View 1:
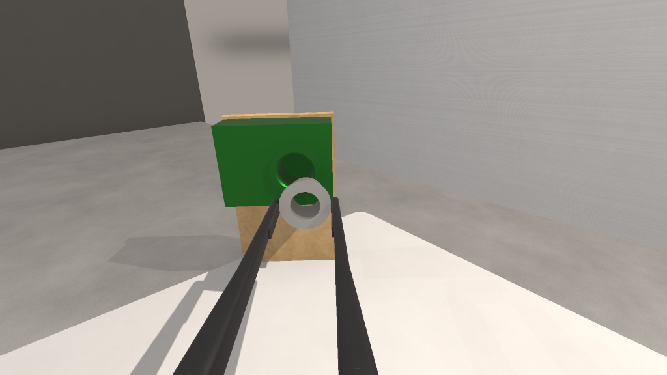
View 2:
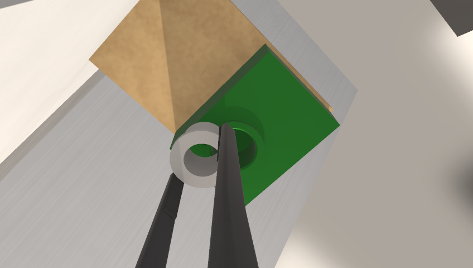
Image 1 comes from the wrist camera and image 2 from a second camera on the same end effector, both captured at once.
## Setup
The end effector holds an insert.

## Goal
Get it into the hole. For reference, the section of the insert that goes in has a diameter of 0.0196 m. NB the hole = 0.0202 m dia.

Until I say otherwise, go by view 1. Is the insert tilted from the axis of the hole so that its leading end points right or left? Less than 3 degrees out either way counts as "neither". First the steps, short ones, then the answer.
Leading end at (306, 193)
10 mm back along its center line: (305, 200)
If it were straight, that would be at (305, 201)
The difference has a component of 0.4 px right
At about 1.91 px/mm, that's 0.4 / 1.91 = 0.2 mm
Its back end leans asin(0.2 / 10) = 1° that way, so its leading end points left
Answer: neither
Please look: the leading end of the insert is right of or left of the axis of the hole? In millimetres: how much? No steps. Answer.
right, 8.8 mm
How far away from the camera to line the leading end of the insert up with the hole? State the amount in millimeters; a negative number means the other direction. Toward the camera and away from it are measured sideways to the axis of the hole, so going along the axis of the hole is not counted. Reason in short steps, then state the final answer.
View 1: leading end at (306, 193), hole at (295, 171)
View 2: leading end at (204, 142), hole at (233, 150)
Let g be the gap along the axis, d the offset away from view 1's camera, and s the offset to the right in view 1
s ≈ 8.8 mm
In view 1 it looks 9.9 mm out along the axis: 0.34 g + 0.94 d - 0.07 s = 9.9
In view 2 it looks -3.9 mm out along the axis: 0.42 g - 0.8 d + 0.43 s = -3.9
Solving: g = 1.8 mm, d = 10.5 mm
Answer: -10.5
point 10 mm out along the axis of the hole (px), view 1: (293, 178)
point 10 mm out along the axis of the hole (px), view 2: (233, 160)
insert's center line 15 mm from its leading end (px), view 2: (202, 158)
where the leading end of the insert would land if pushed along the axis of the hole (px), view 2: (205, 140)
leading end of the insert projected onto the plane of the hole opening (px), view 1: (306, 192)
